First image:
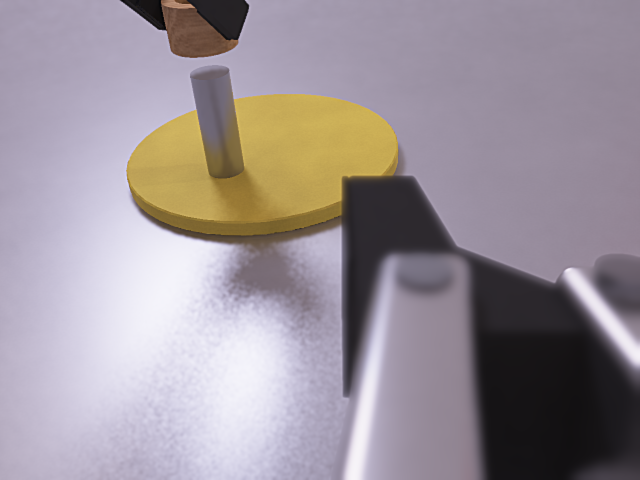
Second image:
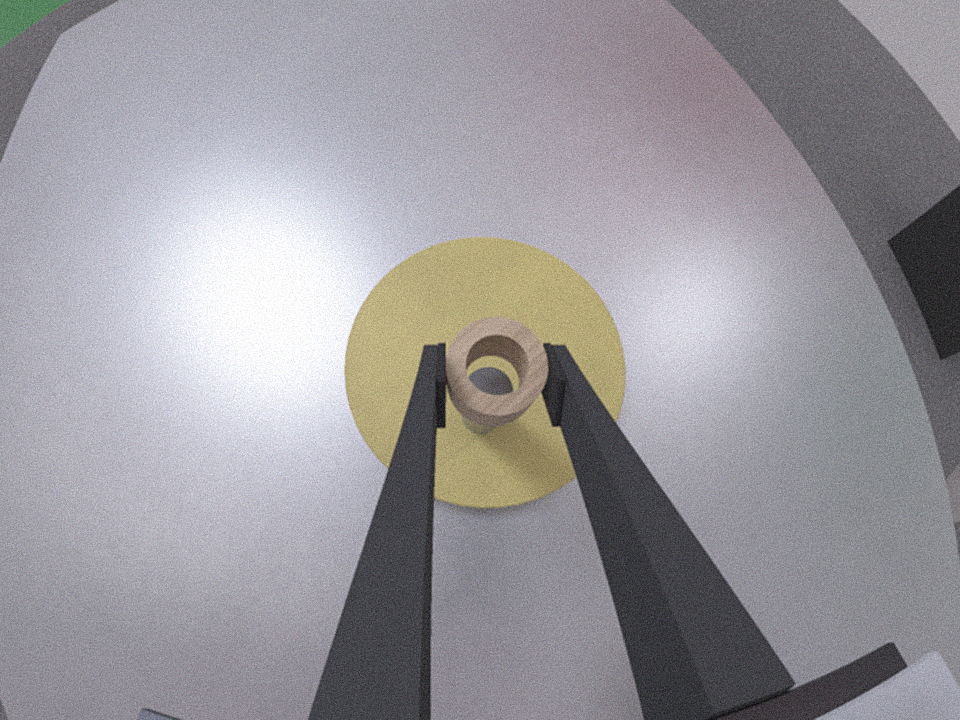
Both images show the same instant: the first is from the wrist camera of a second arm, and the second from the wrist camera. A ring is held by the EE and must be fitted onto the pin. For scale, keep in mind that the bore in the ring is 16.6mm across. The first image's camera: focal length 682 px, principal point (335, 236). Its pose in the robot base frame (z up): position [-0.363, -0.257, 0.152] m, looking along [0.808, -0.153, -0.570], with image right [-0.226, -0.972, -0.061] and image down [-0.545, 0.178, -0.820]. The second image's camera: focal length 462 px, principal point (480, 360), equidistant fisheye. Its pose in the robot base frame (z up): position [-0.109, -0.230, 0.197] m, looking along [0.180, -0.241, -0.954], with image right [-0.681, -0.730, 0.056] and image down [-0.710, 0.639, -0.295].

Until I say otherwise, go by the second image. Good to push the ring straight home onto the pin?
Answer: Yes. It's lined up and straight, so slide it straight on.

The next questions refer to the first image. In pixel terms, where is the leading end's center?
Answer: (204, 45)

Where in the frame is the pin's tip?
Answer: (209, 72)

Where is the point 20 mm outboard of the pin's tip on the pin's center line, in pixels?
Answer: (201, 23)

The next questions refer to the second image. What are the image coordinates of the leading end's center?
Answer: (491, 382)

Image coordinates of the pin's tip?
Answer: (488, 390)

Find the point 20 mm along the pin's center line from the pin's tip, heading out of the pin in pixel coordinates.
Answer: (494, 374)

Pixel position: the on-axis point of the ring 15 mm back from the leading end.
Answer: (496, 368)

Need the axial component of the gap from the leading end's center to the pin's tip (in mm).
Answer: 11.0 mm

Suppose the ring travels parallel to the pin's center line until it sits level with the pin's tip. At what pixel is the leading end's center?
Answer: (488, 390)

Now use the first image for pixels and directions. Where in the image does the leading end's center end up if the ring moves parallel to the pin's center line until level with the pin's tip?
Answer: (209, 72)

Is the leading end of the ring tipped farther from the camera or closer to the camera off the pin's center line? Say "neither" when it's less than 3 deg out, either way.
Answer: neither
